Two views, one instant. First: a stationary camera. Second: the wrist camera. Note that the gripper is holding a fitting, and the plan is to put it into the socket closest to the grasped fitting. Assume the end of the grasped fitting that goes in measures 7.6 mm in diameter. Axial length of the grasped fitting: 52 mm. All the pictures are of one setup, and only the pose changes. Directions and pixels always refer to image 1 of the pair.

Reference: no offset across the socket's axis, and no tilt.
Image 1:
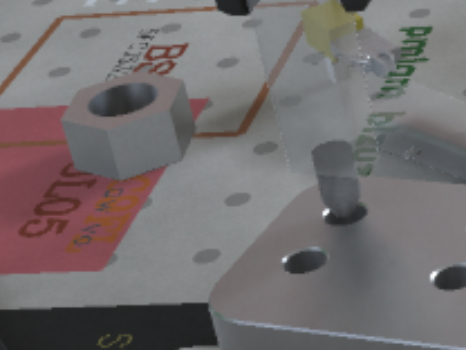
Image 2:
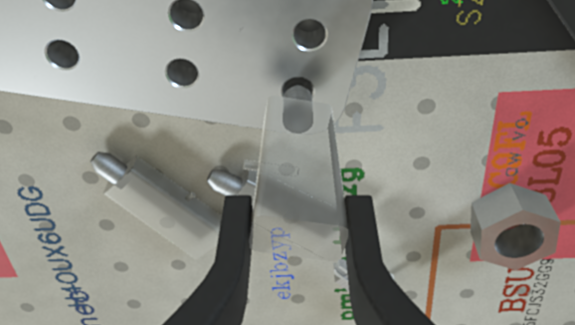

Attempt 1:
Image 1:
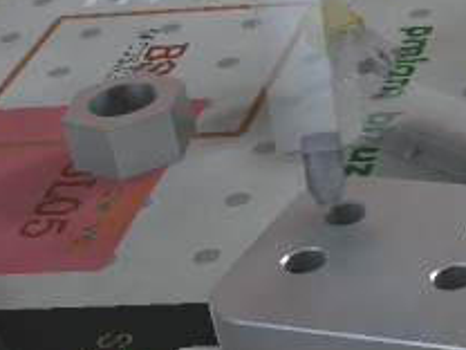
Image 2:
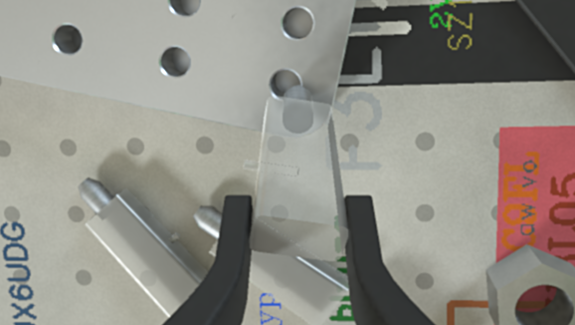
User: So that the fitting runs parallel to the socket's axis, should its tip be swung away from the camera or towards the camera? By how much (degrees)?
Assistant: Away, 23.2°

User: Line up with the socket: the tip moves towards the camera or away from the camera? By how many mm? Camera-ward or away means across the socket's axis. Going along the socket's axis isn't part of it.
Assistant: Towards, 3 mm

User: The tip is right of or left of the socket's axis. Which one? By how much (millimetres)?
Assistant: Left, 3 mm
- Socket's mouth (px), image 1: (345, 213)

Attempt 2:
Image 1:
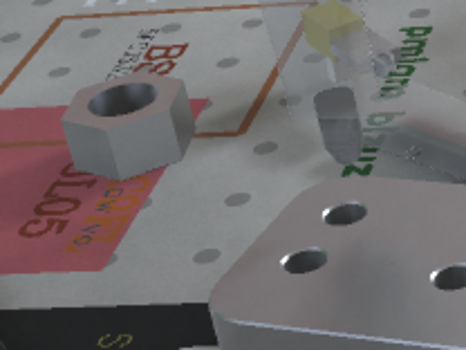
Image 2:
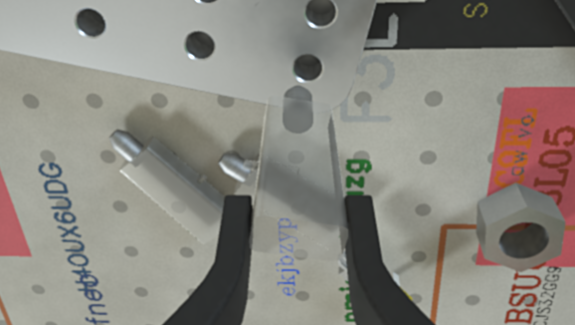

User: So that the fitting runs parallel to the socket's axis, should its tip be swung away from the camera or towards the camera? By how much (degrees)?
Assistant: Away, 5.3°

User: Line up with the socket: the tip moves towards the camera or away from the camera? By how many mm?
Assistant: Towards, 1 mm

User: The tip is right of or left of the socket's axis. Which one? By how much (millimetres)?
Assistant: Right, 3 mm
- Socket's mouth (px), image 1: (345, 213)
